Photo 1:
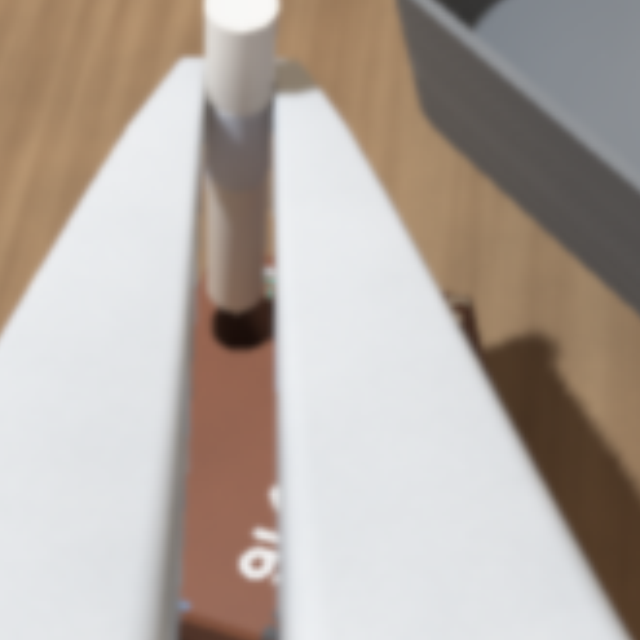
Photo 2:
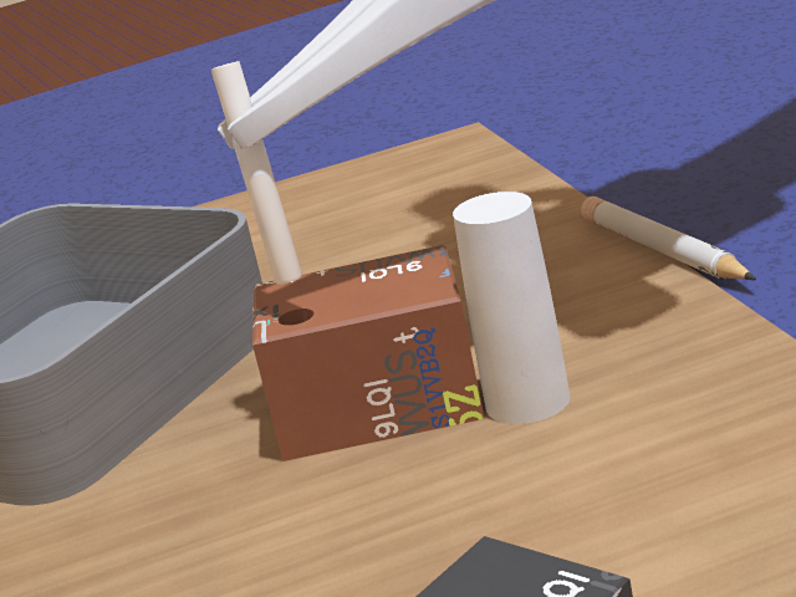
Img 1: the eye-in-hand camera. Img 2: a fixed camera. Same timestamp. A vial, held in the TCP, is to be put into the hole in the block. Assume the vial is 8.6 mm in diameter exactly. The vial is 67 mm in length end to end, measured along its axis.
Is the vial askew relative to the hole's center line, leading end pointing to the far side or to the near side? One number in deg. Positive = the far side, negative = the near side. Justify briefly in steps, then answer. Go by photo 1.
Leading end at [236, 289]
50 mm back along its center line: [239, 89]
If it were straight, that would be at [148, 87]
The difference has a component of 29.6 px to the near side
At about 5.76 px/mm, that's 29.6 / 5.76 = 5.1 mm
Its tail end leans asin(5.1 / 50) = 6° that way, so its leading end points to the far side
Answer: +6
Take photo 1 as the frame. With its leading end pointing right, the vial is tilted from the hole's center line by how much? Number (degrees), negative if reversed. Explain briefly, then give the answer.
Leading end at [236, 289]
50 mm back along its center line: [239, 89]
If it were straight, that would be at [148, 87]
The difference has a component of 82.5 px right
At about 7.85 px/mm, that's 82.5 / 7.85 = 10.5 mm
Its tail end leans asin(10.5 / 50) = 12° that way, so its leading end points left
Answer: -12
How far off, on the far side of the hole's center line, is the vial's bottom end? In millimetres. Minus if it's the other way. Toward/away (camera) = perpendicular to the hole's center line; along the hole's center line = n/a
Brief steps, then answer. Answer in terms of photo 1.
Photo 1: leading end at [236, 289], hole at [244, 321]
Photo 2: leading end at [289, 280], hole at [296, 316]
Let g be the gap along the axis, d the offset away from photo 1's camera, and s the offset to the right in photo 1
s ≈ 0.8 mm
In photo 1 it looks 5.1 mm out along the axis: 0.55 g + 0.84 d = 5.1
In photo 2 it looks 11.2 mm out along the axis: 0.92 g - 0.25 d + 0.32 s = 11.2
Solving: g = 11.5 mm, d = -1.5 mm
Answer: -1.5
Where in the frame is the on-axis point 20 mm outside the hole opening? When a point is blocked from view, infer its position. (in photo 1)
[215, 255]
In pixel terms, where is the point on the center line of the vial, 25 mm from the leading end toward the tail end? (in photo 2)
[265, 200]
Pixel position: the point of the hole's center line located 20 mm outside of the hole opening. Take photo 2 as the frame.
[281, 257]
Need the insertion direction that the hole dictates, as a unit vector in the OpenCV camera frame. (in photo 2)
[0.19, 0.90, 0.40]
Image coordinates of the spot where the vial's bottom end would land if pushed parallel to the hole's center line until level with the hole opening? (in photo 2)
[297, 314]
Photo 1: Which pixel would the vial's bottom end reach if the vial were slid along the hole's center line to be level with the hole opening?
[252, 326]
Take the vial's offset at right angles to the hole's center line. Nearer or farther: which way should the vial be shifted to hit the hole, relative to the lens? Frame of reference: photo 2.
Nearer
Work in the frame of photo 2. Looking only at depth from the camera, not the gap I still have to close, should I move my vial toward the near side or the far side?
Toward the near side.
